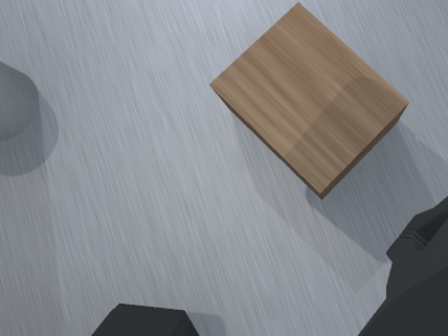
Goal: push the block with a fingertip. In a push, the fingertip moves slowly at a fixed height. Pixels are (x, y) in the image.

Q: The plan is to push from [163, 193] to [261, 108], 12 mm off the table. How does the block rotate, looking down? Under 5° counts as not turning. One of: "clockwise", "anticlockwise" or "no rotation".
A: clockwise
